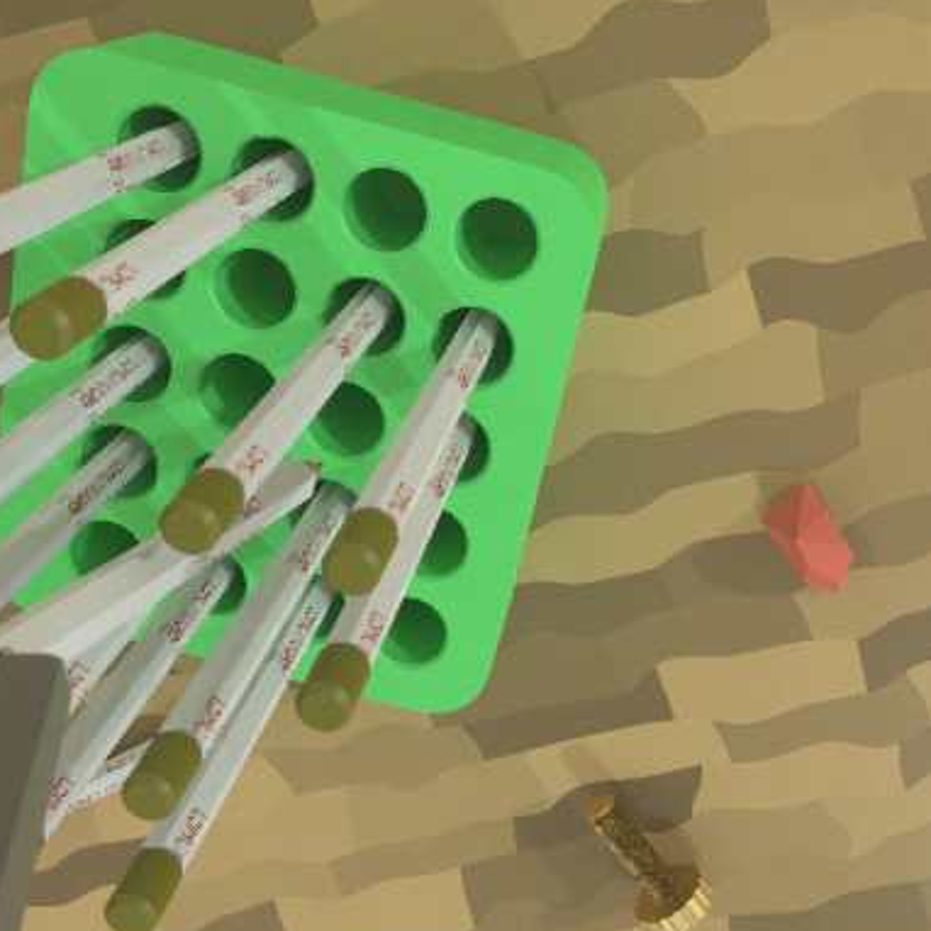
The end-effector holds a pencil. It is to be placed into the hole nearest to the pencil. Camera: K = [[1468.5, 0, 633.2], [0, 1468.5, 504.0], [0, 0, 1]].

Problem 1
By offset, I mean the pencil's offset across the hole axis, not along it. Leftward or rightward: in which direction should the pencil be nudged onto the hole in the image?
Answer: Leftward
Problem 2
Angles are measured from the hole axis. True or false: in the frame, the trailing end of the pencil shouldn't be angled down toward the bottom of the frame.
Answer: False
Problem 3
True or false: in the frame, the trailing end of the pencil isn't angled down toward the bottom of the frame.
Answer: True
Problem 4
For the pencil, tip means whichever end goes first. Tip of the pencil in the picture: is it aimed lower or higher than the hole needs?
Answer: lower
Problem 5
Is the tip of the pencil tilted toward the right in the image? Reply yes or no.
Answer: yes
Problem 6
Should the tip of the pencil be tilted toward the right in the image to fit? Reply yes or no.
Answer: no
